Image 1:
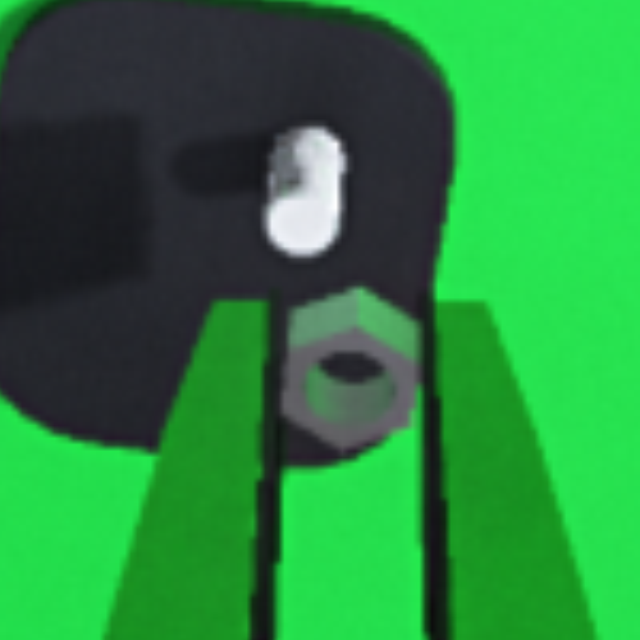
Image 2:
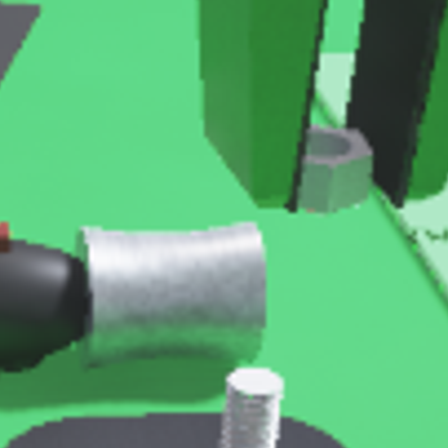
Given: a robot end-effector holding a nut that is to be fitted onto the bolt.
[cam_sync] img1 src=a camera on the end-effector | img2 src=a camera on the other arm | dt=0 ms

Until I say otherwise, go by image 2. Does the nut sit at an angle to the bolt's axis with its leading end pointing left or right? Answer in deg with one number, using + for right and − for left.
0

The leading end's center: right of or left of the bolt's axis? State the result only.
Right

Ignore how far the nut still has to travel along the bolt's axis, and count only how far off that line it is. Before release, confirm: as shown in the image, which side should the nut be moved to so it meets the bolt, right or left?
Left

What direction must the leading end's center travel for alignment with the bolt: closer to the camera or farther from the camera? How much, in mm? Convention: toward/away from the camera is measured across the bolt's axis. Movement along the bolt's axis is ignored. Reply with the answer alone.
3.6 mm closer

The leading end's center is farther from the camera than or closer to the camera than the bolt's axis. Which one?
Farther
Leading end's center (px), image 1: (352, 347)
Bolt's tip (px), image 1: (301, 224)
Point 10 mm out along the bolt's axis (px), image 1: (294, 295)
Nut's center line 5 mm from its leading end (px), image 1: (350, 388)
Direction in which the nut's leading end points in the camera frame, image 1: [0.07, -0.40, 0.92]
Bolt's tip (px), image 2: (254, 380)
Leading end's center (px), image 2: (313, 194)
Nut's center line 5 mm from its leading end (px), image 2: (319, 145)
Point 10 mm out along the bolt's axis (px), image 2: (264, 292)
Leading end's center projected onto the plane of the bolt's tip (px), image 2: (292, 367)
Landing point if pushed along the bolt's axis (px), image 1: (360, 205)

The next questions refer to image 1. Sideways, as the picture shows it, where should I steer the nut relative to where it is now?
Further left

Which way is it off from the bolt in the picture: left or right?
Right
